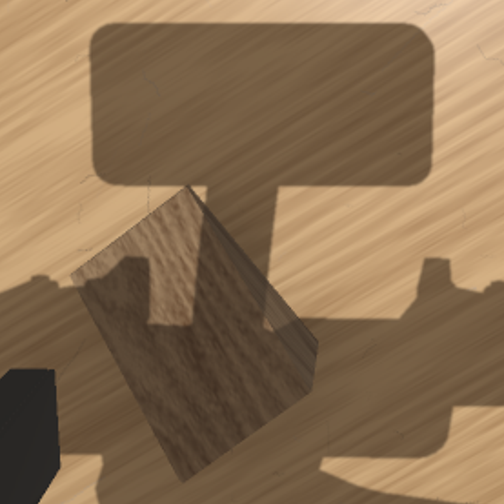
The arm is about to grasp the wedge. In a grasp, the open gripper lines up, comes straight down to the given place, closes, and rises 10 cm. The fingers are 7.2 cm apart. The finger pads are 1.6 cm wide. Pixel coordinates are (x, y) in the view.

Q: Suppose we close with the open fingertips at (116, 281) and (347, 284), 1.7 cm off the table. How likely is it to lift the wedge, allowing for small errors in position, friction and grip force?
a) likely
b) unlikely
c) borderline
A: b
